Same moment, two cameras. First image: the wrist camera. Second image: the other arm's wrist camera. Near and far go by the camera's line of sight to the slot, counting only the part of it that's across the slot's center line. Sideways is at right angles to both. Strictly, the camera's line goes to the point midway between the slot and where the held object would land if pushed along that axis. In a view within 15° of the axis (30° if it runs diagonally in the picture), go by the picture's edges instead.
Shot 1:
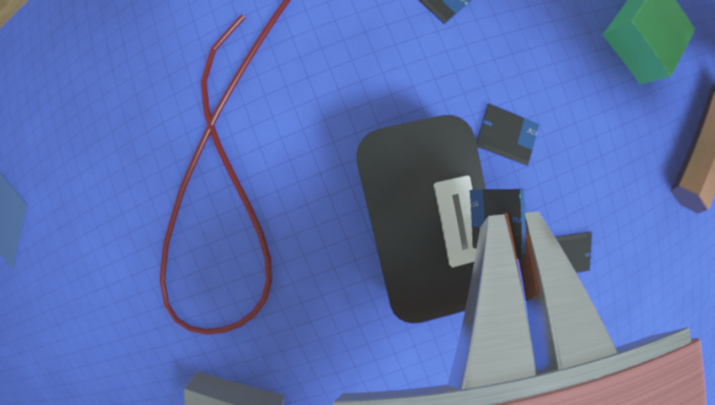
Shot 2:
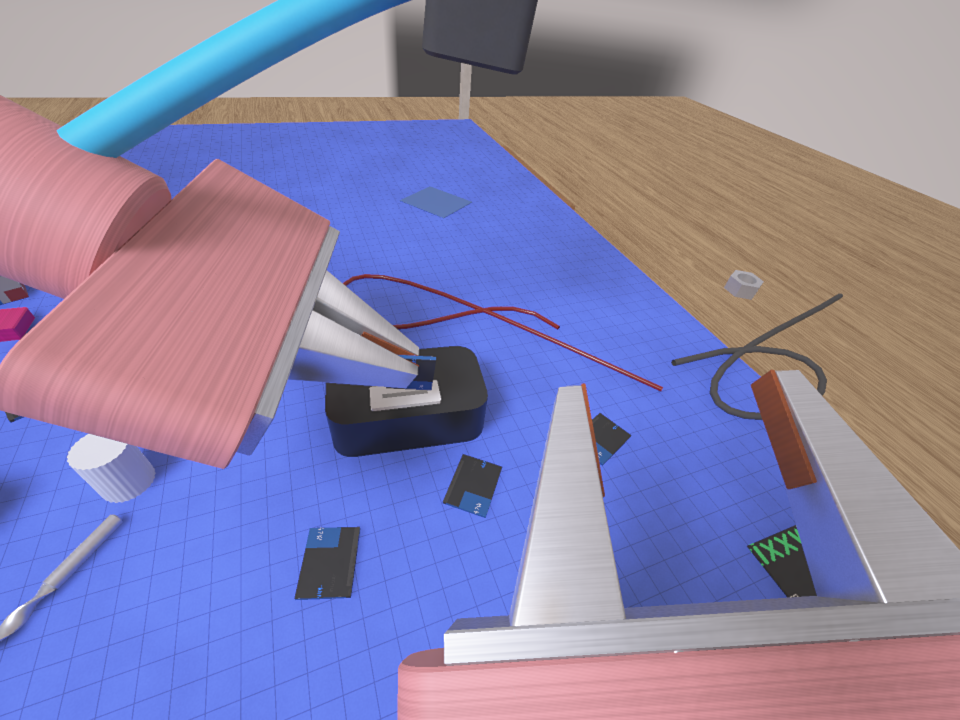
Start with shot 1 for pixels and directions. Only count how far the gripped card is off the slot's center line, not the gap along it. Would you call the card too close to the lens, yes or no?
No

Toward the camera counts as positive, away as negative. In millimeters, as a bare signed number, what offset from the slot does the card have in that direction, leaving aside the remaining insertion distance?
-1

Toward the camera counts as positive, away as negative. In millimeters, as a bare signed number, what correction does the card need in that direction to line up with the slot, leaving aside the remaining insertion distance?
1

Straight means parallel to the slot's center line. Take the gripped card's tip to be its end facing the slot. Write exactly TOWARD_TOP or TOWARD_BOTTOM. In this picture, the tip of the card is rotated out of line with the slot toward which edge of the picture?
TOWARD_BOTTOM

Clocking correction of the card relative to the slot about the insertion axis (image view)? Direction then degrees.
CCW 9 deg

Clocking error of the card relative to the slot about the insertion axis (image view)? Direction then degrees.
CW 9 deg

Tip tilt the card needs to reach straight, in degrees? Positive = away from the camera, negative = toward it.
+11°

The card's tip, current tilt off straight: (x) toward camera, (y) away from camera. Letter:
x

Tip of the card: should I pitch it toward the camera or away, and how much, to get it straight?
Away, 11°

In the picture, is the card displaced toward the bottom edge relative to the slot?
No
